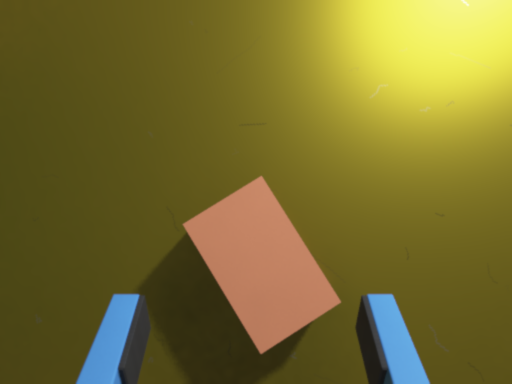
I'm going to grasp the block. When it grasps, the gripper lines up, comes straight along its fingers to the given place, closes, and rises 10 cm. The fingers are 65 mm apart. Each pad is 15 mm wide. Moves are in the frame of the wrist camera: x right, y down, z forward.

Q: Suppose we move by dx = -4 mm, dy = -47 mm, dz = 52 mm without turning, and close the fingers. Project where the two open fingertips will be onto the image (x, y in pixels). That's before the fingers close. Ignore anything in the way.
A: (168, 169) and (319, 169)

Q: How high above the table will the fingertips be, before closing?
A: 15 mm

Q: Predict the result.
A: It slips out of the fingers as they lift.
